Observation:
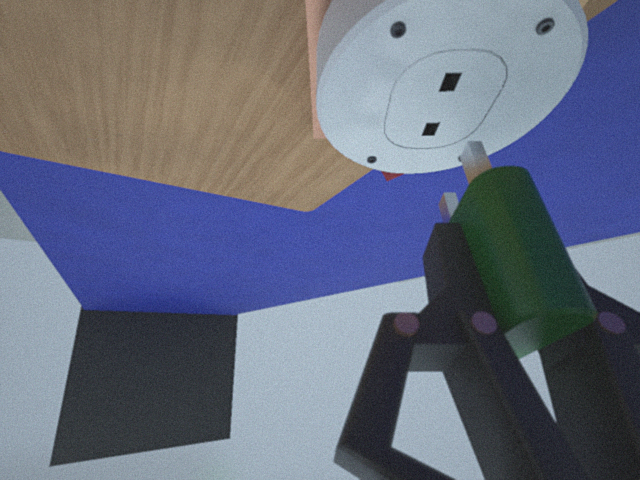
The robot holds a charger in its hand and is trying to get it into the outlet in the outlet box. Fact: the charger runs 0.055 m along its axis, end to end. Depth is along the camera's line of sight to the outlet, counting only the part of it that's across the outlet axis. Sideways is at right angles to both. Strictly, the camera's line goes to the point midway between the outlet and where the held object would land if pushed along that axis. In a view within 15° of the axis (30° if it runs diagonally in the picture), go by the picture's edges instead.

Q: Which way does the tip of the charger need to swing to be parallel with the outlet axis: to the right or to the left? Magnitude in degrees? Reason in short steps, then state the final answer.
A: Tip at (457, 175)
50 mm back along its center line: (504, 327)
If it were straight, that would be at (487, 335)
The difference has a component of 17.7 px to the right
At about 4.42 px/mm, that's 17.7 / 4.42 = 4.0 mm
Its back end leans asin(4.0 / 50) = 5° that way, so its tip points to the left
=> right, 5 degrees
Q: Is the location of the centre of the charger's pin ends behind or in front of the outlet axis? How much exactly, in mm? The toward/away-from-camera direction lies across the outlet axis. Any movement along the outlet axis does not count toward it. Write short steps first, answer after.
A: Tip at (457, 175), outlet at (439, 107)
Gap along the axis ≈ 27.8 mm
Pushed straight in, it lands at (444, 108)
Its miss has a component of 1.9 px away from the viewer
Scale that way ≈ 1.94 px/mm
Offset = 1.9 / 1.94 = 1.0 mm
=> behind, 1.0 mm
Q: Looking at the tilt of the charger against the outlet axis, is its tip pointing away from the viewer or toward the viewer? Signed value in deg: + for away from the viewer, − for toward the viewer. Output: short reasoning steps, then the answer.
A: If it were straight, the charger would be seen about 59° from end-on
It's seen about 50° from end-on
Its back end leans 59 - 50 = 9° toward the viewer, so its tip points away from the viewer
=> 9
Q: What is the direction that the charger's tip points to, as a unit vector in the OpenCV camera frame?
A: [0.00, -0.83, 0.55]
